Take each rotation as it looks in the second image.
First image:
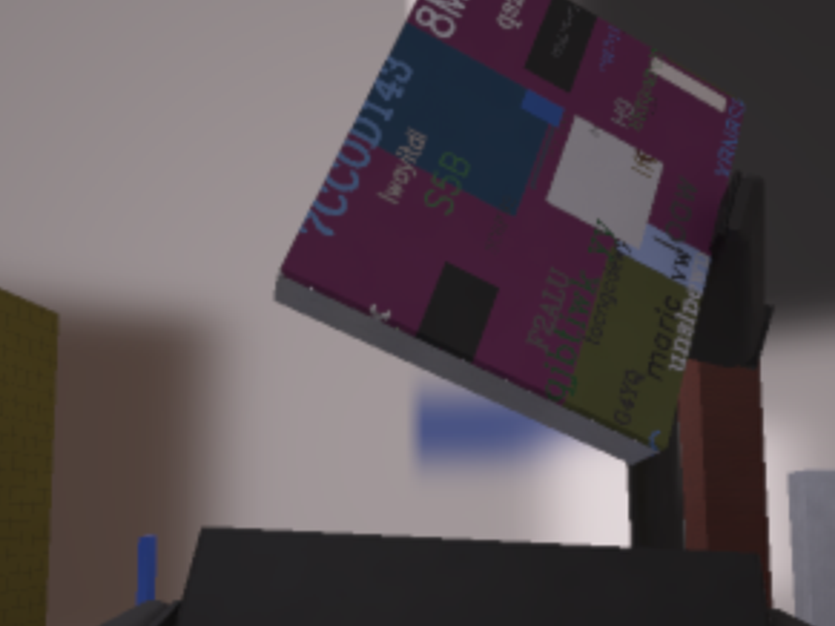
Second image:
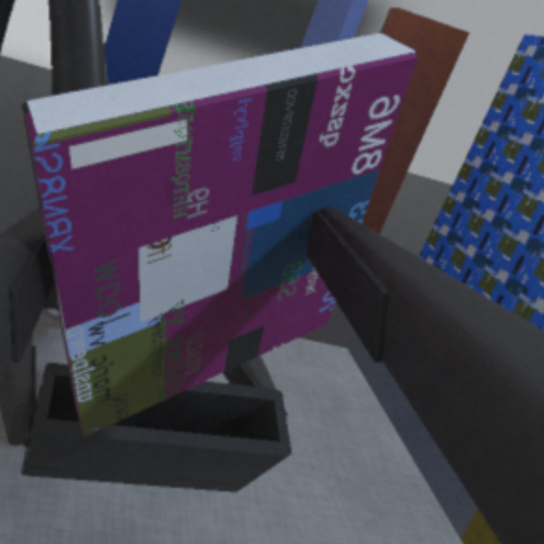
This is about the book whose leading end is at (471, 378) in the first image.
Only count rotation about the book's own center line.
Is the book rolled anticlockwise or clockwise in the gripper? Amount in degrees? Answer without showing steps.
Anticlockwise, 23.2°

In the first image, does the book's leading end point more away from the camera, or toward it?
Toward
